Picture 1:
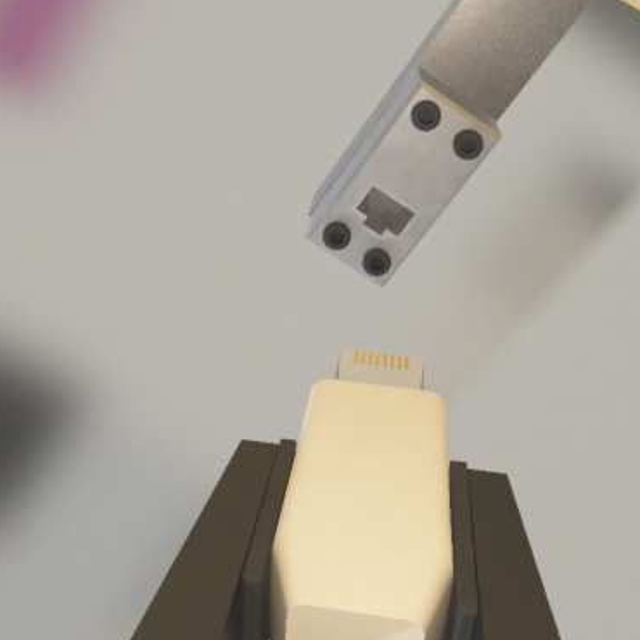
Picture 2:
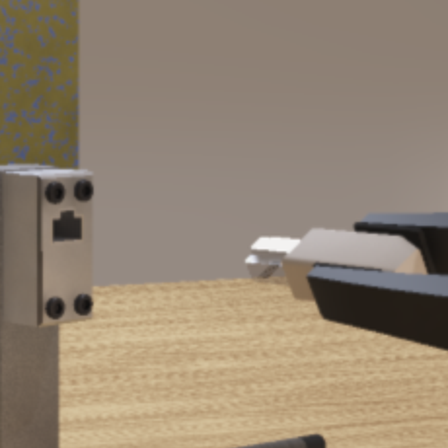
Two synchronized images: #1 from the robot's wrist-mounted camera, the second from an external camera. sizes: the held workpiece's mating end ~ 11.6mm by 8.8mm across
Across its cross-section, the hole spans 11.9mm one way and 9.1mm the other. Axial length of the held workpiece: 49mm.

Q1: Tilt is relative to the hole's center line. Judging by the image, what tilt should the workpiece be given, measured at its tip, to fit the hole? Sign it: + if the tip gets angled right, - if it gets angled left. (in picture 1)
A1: -2°

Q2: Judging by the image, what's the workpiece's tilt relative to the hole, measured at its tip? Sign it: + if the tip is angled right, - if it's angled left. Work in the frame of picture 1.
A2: 2°

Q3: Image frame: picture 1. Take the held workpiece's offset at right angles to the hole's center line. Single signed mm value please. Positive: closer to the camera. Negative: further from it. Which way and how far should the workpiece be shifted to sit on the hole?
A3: -3

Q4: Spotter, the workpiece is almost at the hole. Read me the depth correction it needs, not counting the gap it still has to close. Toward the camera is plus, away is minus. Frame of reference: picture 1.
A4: -3 mm

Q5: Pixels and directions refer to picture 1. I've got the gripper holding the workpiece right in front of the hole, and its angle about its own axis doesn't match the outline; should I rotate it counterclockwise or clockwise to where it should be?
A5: Rotate it 30° clockwise.

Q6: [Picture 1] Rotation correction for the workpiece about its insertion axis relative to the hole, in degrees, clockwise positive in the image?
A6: +30

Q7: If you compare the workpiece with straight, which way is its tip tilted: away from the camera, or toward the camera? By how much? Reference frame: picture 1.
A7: Away from the camera, 2 degrees

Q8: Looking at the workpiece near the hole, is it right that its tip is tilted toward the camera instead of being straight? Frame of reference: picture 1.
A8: No
